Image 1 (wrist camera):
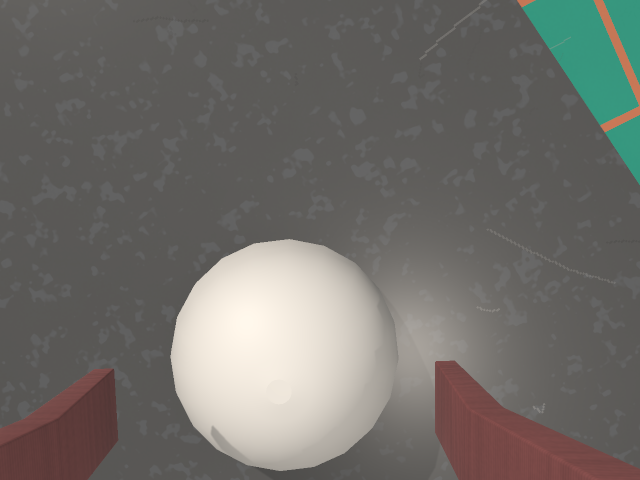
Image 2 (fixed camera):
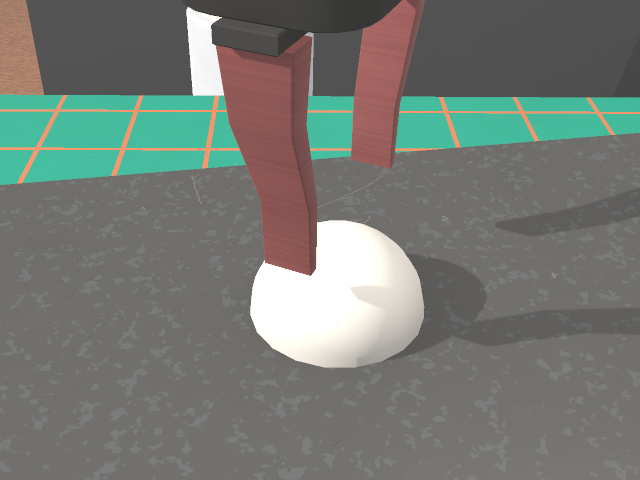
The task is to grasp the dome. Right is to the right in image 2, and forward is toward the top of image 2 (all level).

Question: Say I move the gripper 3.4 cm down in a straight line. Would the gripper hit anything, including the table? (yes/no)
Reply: no
